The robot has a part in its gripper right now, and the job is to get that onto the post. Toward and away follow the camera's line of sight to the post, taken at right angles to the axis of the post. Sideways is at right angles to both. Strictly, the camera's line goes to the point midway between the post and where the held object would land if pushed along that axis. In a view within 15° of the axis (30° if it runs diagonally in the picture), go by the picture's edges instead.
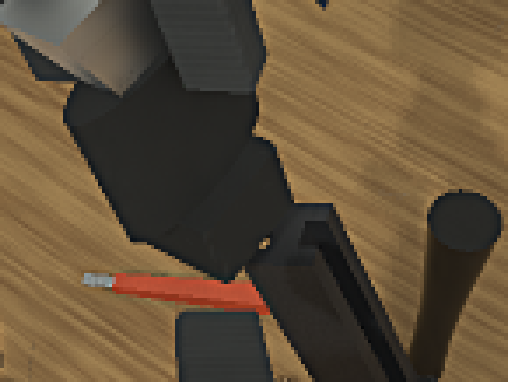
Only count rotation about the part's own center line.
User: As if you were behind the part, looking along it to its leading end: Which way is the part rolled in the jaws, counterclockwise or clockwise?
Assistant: Clockwise
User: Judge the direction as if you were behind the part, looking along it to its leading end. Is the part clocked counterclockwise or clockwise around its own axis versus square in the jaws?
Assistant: Clockwise
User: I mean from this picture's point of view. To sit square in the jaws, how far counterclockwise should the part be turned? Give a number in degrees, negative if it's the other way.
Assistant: 20
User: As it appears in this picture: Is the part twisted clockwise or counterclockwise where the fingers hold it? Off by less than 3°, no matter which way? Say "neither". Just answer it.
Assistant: Clockwise
